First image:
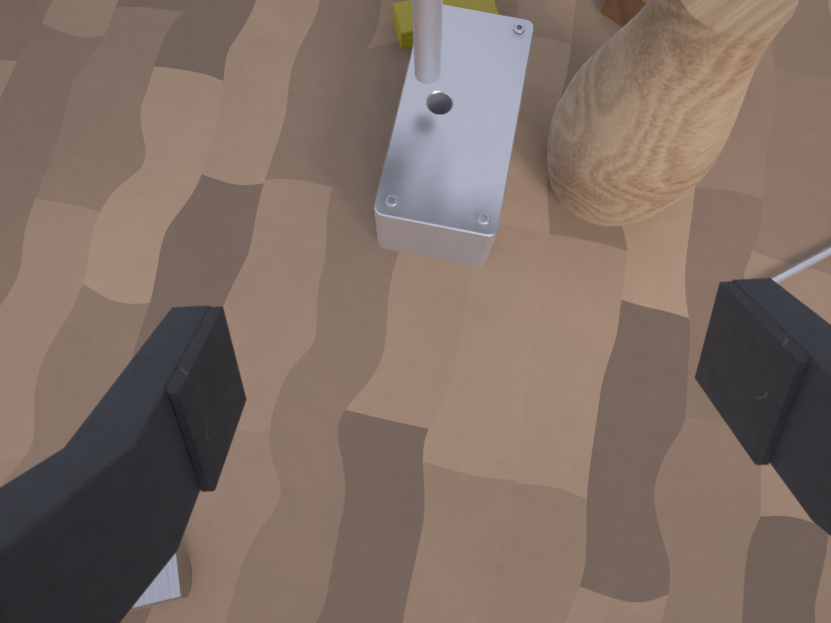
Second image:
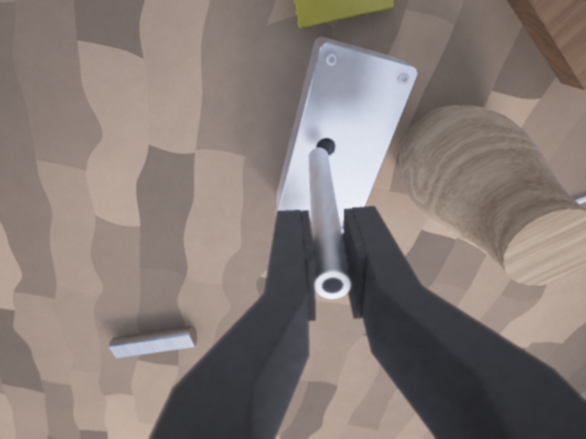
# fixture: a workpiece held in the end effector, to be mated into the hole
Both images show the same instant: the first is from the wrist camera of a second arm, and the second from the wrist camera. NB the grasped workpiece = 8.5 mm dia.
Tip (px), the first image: (427, 72)
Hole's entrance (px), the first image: (439, 102)
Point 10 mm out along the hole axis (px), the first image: (441, 84)
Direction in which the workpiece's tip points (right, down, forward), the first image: [0.02, 0.26, 0.97]
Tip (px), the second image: (318, 157)
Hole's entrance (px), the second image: (325, 147)
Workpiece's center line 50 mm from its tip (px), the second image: (325, 220)
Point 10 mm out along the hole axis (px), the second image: (328, 155)
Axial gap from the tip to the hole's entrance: 15 mm
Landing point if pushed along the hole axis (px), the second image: (315, 145)
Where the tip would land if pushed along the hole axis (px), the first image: (425, 100)
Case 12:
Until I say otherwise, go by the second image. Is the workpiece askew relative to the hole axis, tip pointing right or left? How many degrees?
Right, 2.4°
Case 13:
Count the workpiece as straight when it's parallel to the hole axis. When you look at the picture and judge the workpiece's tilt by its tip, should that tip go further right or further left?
The tip should go further left.
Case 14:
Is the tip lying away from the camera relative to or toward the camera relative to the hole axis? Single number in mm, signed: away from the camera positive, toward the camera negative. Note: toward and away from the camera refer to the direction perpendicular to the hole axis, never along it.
-2
